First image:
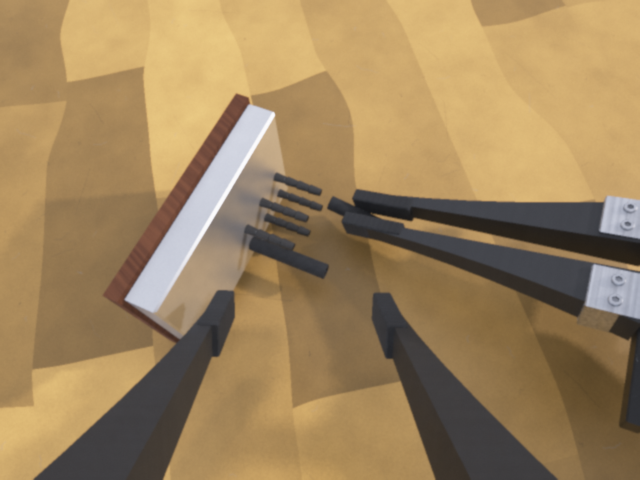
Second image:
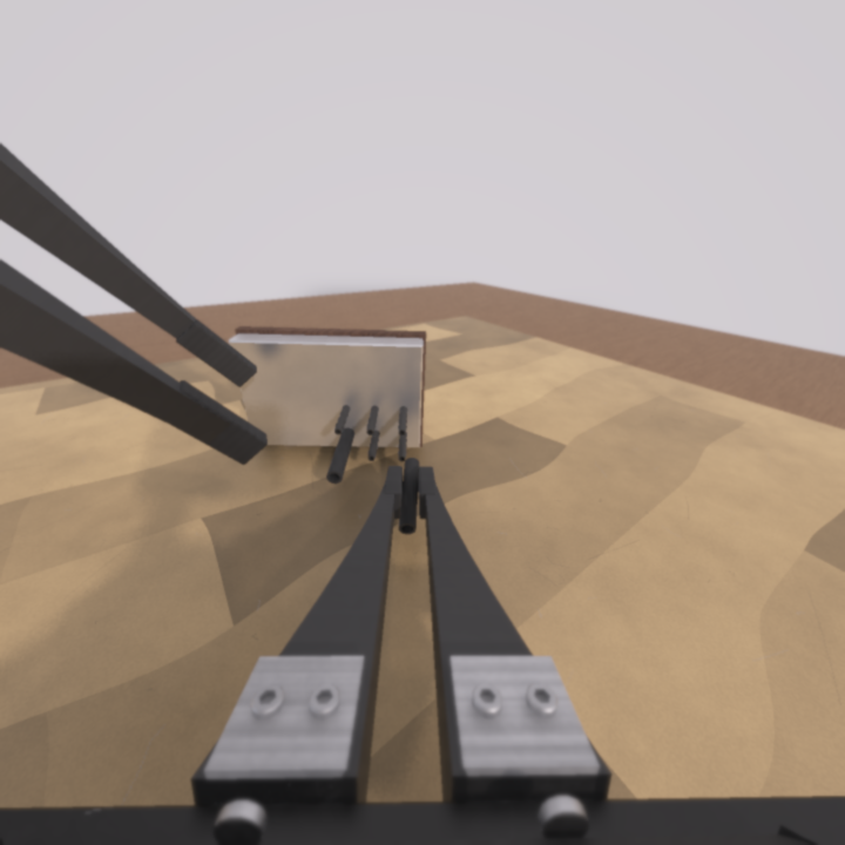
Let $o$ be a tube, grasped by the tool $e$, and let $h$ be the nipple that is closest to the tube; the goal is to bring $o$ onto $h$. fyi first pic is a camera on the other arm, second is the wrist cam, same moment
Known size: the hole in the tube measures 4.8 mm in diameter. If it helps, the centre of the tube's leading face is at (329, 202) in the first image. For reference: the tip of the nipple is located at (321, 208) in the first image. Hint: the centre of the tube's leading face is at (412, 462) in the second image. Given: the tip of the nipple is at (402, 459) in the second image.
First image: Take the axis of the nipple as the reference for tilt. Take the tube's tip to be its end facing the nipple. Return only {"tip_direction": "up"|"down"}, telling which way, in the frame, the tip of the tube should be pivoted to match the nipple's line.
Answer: {"tip_direction": "down"}
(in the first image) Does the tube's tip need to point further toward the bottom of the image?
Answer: Yes
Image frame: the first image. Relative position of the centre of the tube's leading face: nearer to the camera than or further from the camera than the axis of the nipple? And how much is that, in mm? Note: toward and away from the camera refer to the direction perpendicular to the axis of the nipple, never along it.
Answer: 2.6 mm further
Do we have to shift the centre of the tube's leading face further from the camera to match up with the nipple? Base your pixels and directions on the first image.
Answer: No
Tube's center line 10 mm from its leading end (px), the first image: (347, 210)
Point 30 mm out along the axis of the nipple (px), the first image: (378, 229)
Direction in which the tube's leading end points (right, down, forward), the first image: [-0.90, -0.43, 0.10]
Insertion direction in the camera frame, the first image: [-0.92, -0.35, 0.20]
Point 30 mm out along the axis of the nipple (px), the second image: (399, 501)
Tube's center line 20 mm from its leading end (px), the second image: (409, 493)
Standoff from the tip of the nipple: 2.3 mm
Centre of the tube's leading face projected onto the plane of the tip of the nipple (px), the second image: (412, 459)
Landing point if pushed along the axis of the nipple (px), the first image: (325, 200)
